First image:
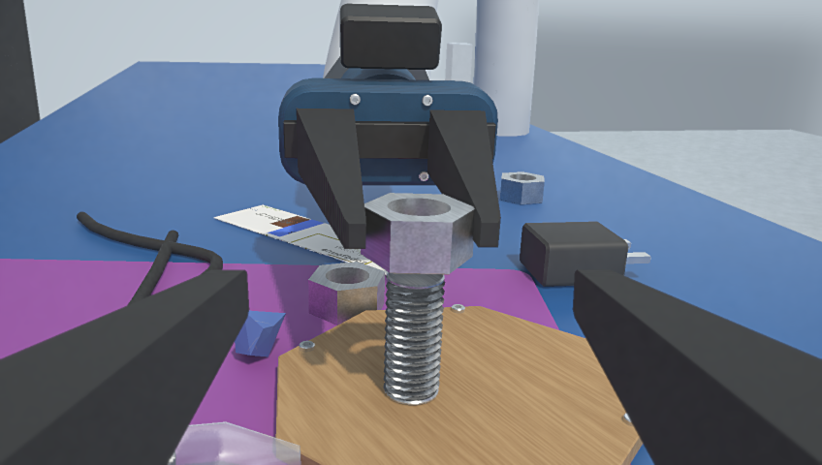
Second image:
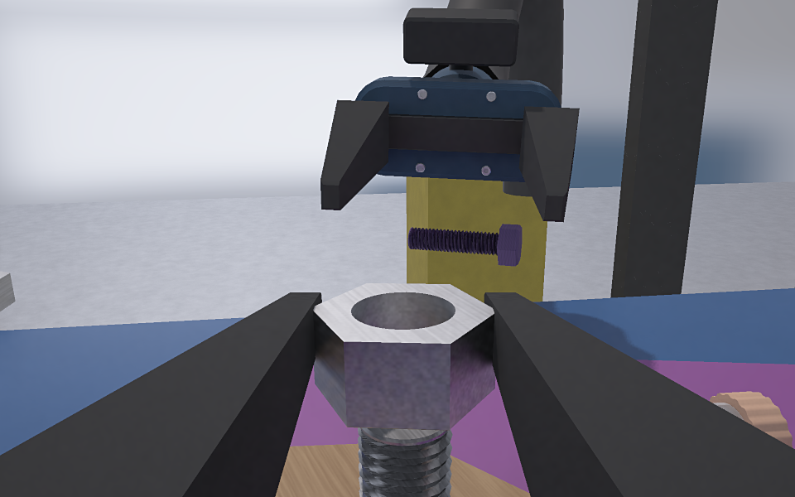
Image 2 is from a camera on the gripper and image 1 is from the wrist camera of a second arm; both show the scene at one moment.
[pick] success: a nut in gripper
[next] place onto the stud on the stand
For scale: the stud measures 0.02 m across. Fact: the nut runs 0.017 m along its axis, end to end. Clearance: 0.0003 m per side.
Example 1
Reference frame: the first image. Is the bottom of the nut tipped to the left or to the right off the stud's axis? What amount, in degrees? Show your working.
Bottom at (416, 256)
10 mm back along its center line: (418, 227)
If it were straight, that would be at (418, 227)
The difference has a component of 0.1 px to the right
At about 3.08 px/mm, that's 0.1 / 3.08 = 0.0 mm
Its back end leans asin(0.0 / 10) = 0° that way
Final answer: 0°

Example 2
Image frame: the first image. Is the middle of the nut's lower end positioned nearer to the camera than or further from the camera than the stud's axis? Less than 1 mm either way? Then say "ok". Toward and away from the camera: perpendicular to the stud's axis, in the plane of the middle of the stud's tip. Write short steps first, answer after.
The first image: bottom at (416, 256), stud at (415, 274)
The second image: bottom at (404, 387), stud at (404, 415)
Let g be the gap along the axis, d the offset away from the first image's camera, and s the offset to the right in the first image
s ≈ 0.1 mm
In the first image it looks 6.0 mm out along the axis: 0.93 g + 0.37 d = 6.0
In the second image it looks 5.5 mm out along the axis: 0.86 g - 0.5 d + 0.07 s = 5.5
Solving: g = 6.4 mm, d = 0.1 mm
Final answer: ok
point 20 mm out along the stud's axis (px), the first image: (418, 216)
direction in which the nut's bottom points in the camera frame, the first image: [-0.04, 0.95, 0.32]
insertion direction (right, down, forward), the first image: [-0.03, 0.95, 0.32]
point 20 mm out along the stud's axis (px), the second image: (404, 325)
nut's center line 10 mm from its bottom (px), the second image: (403, 342)
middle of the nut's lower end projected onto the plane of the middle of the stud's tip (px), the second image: (404, 415)
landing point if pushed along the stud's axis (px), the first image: (416, 274)
